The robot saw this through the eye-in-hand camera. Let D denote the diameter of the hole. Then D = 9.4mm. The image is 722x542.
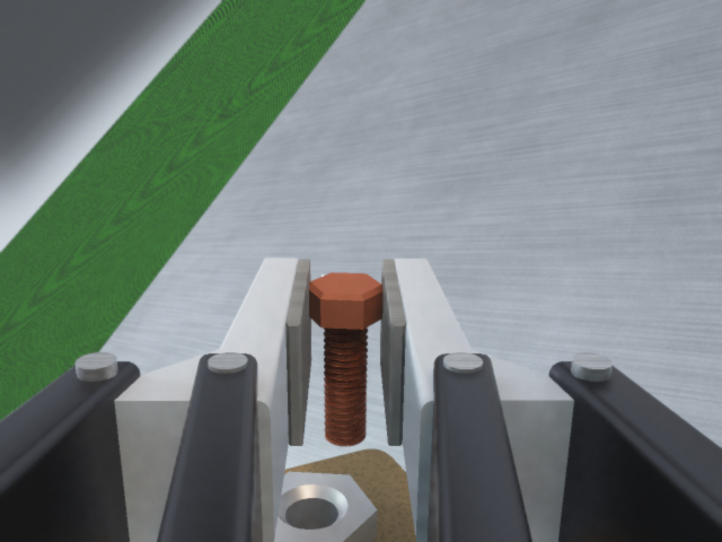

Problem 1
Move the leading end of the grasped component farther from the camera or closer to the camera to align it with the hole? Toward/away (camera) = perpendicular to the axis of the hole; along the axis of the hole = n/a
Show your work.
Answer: Leading end at (345, 436), hole at (311, 506)
Gap along the axis ≈ 7.5 mm
Pushed straight in, it lands at (345, 470)
Its miss has a component of 34.8 px farther from the camera
Scale that way ≈ 3.27 px/mm
Offset = 34.8 / 3.27 = 10.6 mm
Final answer: closer
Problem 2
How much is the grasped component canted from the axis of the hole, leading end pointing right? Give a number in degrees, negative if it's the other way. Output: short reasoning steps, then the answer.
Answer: Leading end at (345, 436)
30 mm back along its center line: (345, 284)
If it were straight, that would be at (345, 284)
The difference has a component of 0.2 px right
At about 5.77 px/mm, that's 0.2 / 5.77 = 0.0 mm
Its back end leans asin(0.0 / 30) = 0° that way
Final answer: 0
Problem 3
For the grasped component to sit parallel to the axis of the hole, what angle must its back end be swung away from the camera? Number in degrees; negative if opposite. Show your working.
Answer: Leading end at (345, 436)
30 mm back along its center line: (345, 284)
If it were straight, that would be at (345, 284)
The difference has a component of 0.1 px farther from the camera
At about 1.97 px/mm, that's 0.1 / 1.97 = 0.1 mm
Its back end leans asin(0.1 / 30) = 0° that way
Final answer: 0
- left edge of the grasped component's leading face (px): (324, 436)
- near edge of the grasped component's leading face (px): (345, 447)
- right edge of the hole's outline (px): (338, 505)
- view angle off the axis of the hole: 54 deg
